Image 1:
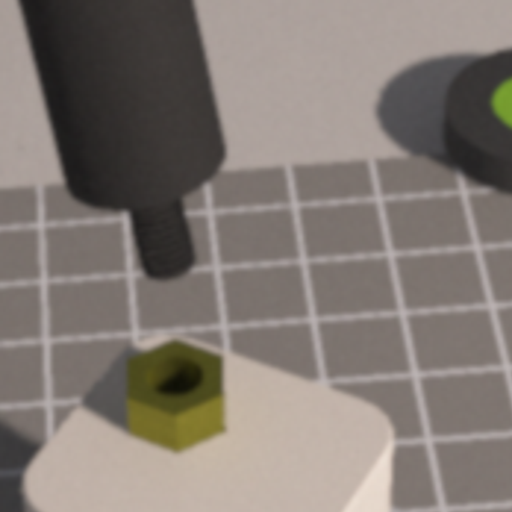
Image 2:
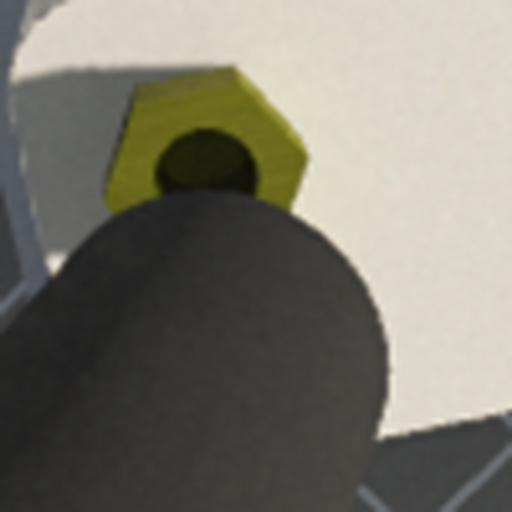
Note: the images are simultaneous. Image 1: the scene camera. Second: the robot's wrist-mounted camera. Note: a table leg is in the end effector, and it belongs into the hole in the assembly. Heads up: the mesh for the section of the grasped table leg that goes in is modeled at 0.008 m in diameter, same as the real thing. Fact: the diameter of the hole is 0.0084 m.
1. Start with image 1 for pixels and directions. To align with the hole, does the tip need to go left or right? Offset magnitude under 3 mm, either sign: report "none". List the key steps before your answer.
Tip at [169, 265], hole at [175, 376]
Gap along the axis ≈ 24.6 mm
Pushed straight in, it lands at [176, 392]
Its miss has a component of 0.5 px right
Scale that way ≈ 6.76 px/mm
Offset = 0.5 / 6.76 = 0.1 mm
Answer: none
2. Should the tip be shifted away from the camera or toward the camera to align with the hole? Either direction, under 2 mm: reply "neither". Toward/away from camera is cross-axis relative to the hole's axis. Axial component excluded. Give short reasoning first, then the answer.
Image 1: tip at [169, 265], hole at [175, 376]
Image 2: tip at [252, 294], hole at [206, 180]
Let g be the gap along the axis, d the offset away from image 1's camera, and s the offset to the right in image 1
s ≈ 0.1 mm
In image 1 it looks 15.3 mm out along the axis: 0.72 g + 0.69 d = 15.3
In image 2 it looks 8.2 mm out along the axis: 0.22 g - 0.79 d - 0.57 s = 8.2
Solving: g = 24.7 mm, d = -3.6 mm
Answer: away
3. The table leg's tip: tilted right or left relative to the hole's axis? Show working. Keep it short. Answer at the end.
Tip at [169, 265]
30 mm back along its center line: [124, 75]
If it were straight, that would be at [159, 88]
The difference has a component of 35.1 px left
At about 7.74 px/mm, that's 35.1 / 7.74 = 4.5 mm
Its tail end leans asin(4.5 / 30) = 9° that way, so its tip points right
Answer: right
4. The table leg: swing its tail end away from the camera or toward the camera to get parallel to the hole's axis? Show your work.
If it were straight, the table leg would be seen about 49° from end-on
It's seen about 57° from end-on
Its tail end leans 57 - 49 = 8° away from the camera, so its tip points toward the camera
Answer: toward
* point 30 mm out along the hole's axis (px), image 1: [166, 219]
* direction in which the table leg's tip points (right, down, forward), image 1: [0.21, 0.74, 0.63]
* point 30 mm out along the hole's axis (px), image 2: [220, 280]
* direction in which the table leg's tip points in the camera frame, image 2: [0.20, -0.34, 0.92]
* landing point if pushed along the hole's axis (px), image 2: [237, 210]
